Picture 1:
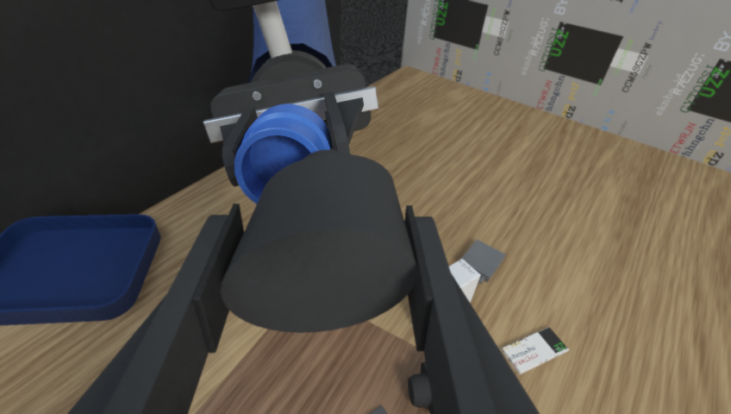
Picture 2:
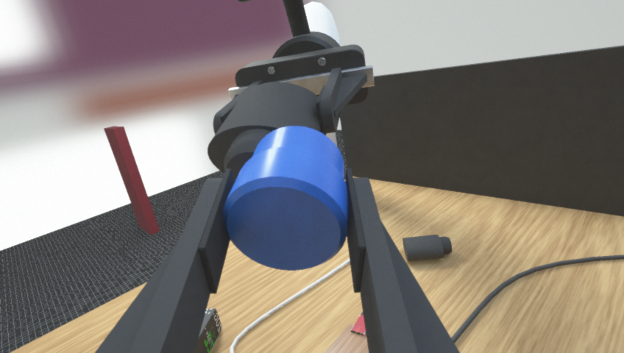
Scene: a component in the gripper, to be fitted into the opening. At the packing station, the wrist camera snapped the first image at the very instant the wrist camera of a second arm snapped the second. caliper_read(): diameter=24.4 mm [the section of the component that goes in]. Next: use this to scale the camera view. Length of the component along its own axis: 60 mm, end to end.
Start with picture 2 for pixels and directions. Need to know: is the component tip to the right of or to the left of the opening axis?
Left

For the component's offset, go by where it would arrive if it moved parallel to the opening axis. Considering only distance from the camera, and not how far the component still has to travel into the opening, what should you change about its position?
Move it closer to the camera

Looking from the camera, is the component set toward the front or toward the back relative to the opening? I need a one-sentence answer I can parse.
It is set toward the back.
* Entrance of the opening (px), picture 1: [279, 172]
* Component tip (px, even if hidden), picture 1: [329, 178]
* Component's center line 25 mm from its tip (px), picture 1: [326, 210]
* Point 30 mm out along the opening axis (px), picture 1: [263, 210]
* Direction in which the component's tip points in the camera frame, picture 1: [-0.04, -0.45, 0.89]
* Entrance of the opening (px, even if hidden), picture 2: [298, 166]
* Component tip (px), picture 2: [253, 176]
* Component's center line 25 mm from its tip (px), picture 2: [267, 142]
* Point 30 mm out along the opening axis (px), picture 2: [307, 127]
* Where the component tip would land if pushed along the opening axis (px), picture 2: [253, 176]
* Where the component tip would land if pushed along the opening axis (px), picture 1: [329, 178]

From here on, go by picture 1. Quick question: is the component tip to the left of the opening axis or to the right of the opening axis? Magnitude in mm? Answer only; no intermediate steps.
17.1 mm right
